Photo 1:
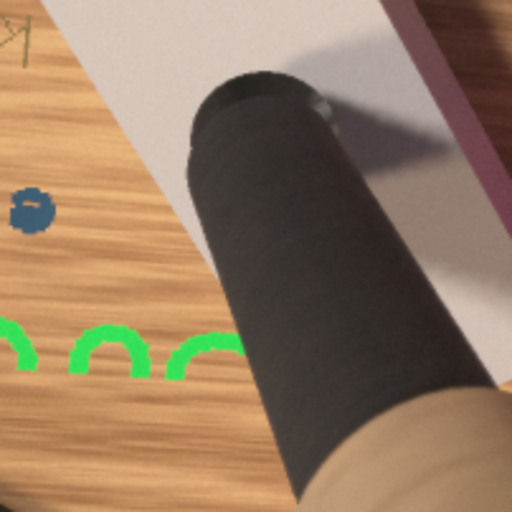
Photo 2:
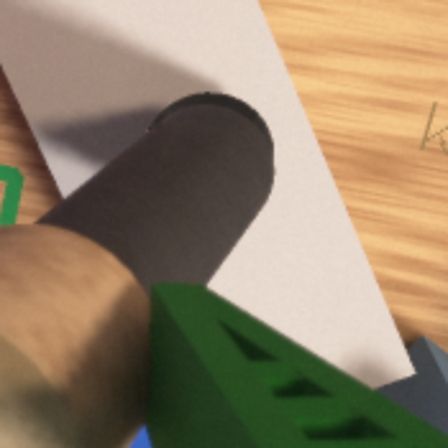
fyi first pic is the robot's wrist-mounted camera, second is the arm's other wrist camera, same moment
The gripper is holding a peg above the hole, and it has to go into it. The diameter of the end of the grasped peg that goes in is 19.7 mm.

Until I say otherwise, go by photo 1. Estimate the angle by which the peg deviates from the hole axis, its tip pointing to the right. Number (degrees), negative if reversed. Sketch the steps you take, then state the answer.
Tip at (261,160)
50 mm back along its center line: (349,342)
If it were straight, that would be at (225,354)
The difference has a component of 120.9 px to the right
At about 10.22 px/mm, that's 120.9 / 10.22 = 11.8 mm
Its rear end leans asin(11.8 / 50) = 14° that way, so its tip points to the left
Answer: -14
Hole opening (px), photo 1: (265,140)
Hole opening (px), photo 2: (207,155)
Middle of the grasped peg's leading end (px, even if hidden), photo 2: (209,167)
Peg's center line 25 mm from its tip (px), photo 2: (170,208)
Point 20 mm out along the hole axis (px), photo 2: (212,189)
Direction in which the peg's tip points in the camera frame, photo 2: [0.40, -0.28, 0.87]
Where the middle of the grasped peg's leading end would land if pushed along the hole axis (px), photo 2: (207,155)
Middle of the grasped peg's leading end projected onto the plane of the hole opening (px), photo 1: (265,140)
